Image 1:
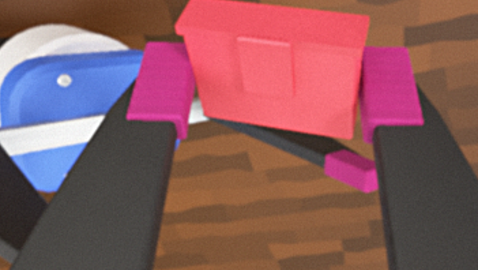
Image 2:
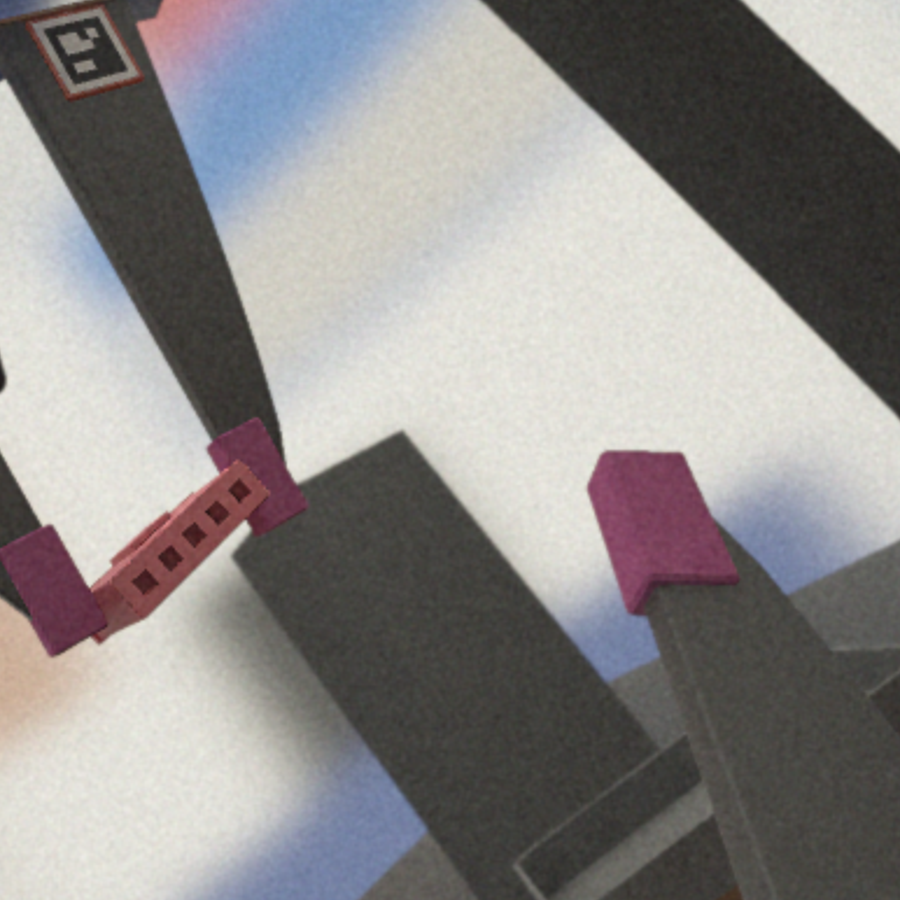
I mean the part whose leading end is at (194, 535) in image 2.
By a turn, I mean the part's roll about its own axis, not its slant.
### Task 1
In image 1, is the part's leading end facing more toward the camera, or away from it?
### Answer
away
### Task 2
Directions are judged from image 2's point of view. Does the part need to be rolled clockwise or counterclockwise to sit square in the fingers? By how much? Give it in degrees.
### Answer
clockwise, 13°
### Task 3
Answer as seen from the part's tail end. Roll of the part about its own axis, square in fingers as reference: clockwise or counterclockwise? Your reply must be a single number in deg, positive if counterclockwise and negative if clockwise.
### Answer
-13
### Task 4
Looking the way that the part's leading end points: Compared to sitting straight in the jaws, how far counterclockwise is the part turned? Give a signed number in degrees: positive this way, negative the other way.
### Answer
-13
